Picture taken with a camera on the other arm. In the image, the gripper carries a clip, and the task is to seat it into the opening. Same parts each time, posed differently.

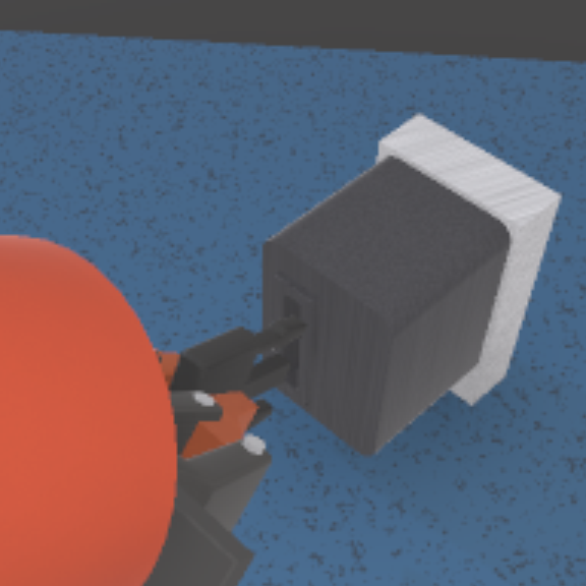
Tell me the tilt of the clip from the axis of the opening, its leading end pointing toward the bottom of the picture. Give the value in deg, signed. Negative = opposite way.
7

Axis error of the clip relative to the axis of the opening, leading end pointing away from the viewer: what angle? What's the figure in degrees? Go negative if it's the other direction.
24

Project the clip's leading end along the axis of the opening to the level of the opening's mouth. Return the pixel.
(305, 349)

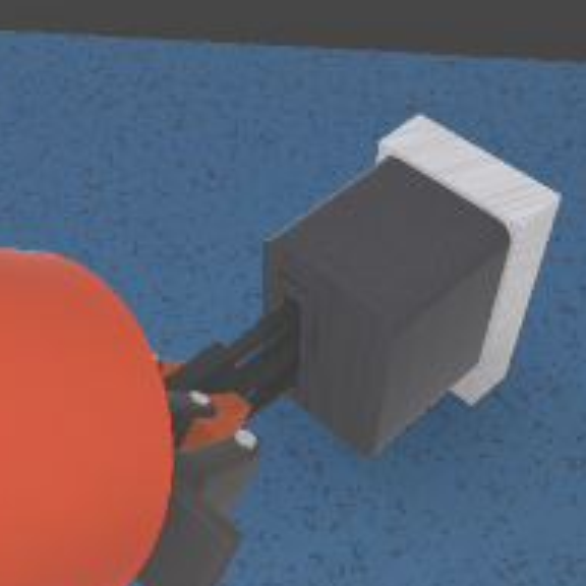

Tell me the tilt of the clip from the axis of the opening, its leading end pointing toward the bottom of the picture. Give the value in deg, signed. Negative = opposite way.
0

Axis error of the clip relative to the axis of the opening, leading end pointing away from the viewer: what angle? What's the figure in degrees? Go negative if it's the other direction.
0

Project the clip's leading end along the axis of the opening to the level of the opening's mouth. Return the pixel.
(291, 344)

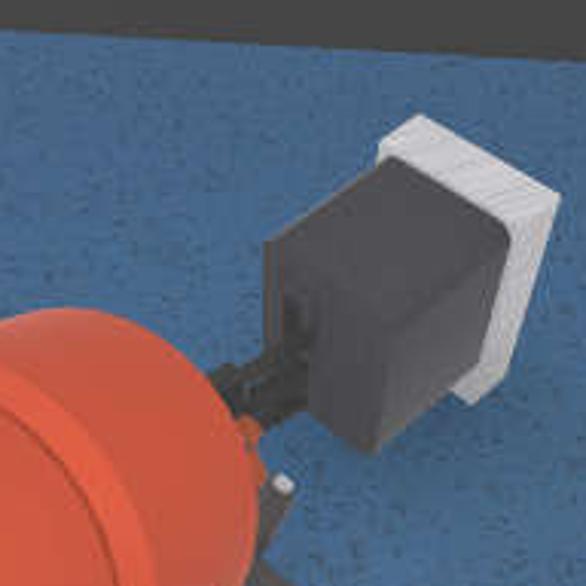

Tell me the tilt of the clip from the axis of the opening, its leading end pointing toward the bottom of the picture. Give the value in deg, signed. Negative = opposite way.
6

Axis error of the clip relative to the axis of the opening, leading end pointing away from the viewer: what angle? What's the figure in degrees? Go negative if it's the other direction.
-4

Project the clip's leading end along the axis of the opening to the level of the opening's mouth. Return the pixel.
(307, 368)

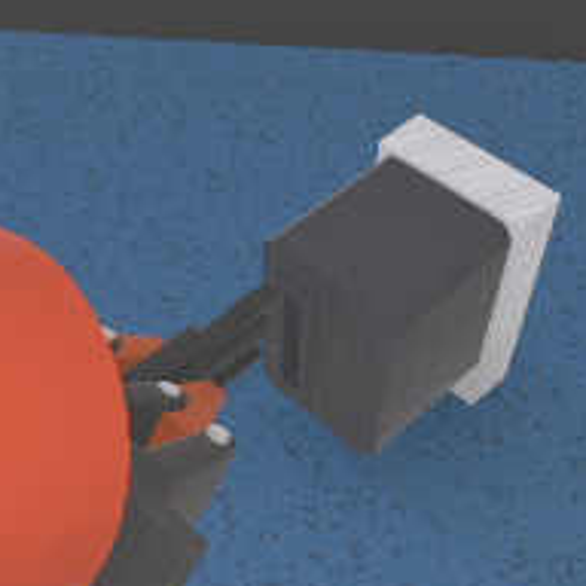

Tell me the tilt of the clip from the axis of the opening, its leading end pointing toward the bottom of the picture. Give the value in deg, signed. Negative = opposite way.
-1

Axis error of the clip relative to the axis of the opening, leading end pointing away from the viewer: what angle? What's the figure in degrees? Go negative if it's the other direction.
-1

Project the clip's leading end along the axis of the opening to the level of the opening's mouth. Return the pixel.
(293, 299)

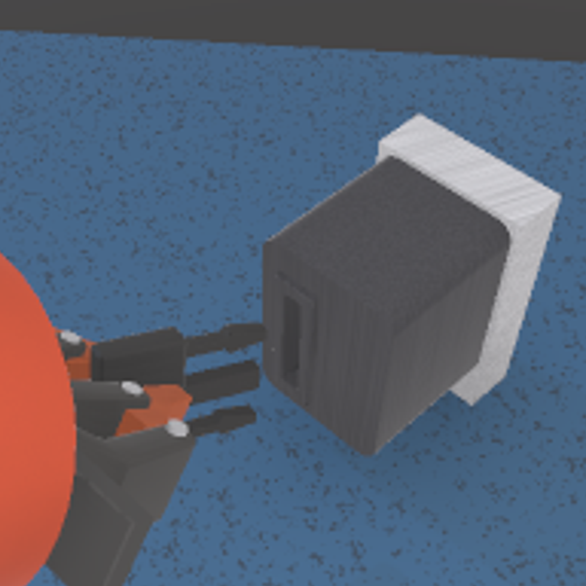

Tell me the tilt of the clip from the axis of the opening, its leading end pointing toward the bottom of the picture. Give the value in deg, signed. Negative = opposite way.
21

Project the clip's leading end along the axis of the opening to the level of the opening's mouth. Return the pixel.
(295, 344)

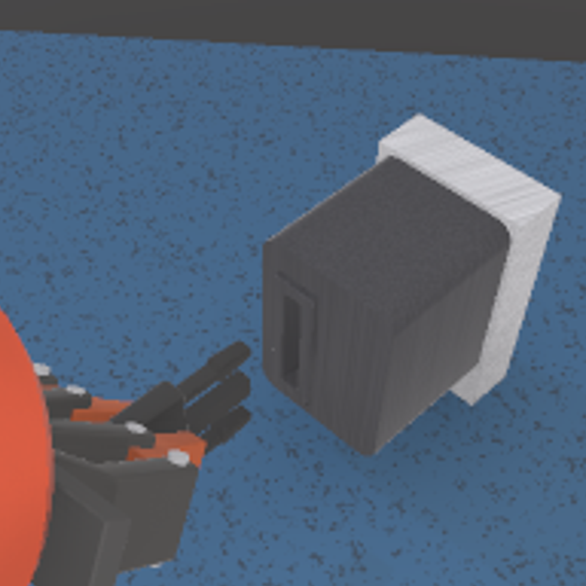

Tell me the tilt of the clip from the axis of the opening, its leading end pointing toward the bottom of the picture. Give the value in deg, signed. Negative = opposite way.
0

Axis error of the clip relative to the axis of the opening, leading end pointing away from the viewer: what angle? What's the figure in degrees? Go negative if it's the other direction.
0

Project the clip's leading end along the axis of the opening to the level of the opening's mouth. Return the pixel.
(292, 345)

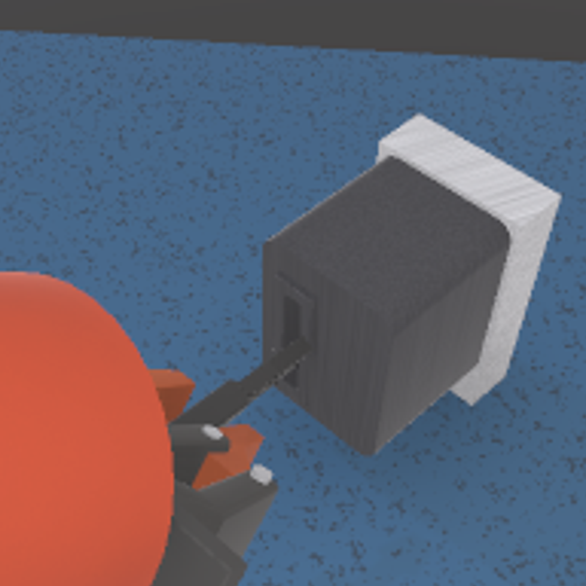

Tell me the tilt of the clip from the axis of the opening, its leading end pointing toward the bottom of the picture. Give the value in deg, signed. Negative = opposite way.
1

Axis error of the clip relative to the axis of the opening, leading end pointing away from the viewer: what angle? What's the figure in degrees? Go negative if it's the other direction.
-1

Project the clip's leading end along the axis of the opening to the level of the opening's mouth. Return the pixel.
(304, 348)

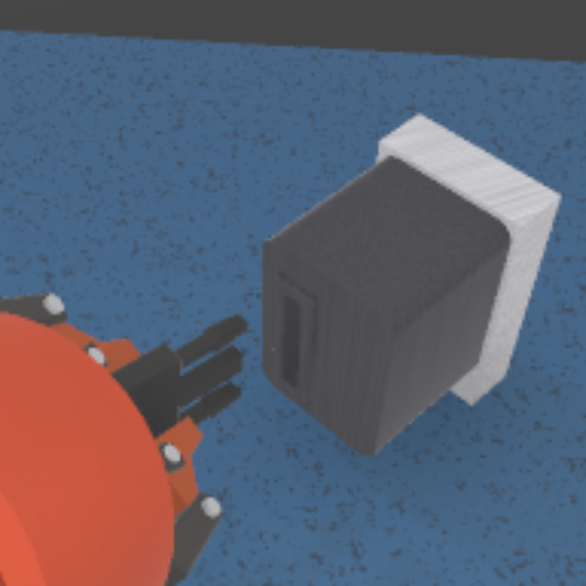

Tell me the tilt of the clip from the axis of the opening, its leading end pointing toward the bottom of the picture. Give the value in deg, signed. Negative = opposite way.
5

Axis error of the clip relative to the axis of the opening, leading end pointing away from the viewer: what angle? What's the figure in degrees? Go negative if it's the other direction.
3

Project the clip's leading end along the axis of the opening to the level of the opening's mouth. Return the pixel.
(269, 334)
